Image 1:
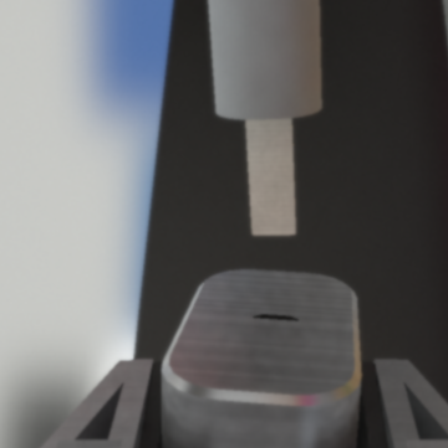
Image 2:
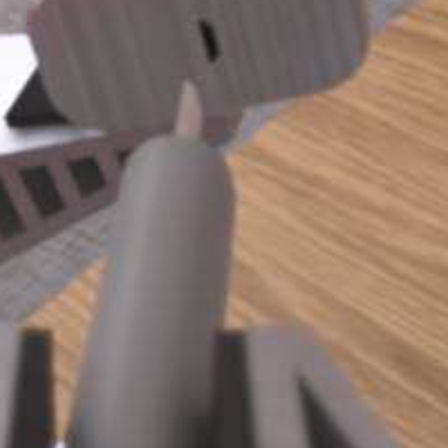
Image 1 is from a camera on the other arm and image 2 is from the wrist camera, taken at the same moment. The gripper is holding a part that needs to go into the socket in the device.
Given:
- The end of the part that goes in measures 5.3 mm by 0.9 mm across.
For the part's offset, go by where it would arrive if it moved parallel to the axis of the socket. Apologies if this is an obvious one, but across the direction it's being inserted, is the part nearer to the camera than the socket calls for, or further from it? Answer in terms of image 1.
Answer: nearer

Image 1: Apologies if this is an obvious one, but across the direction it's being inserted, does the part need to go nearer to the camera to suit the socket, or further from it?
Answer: further

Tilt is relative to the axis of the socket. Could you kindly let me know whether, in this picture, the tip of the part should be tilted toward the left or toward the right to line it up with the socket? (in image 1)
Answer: The tip should be tilted toward the left.

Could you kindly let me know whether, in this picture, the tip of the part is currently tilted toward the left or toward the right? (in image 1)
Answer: The tip is tilted toward the right.

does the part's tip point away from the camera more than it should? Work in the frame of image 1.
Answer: yes

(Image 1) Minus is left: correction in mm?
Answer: 0.7 mm

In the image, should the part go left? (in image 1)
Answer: No

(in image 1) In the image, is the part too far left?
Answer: Yes
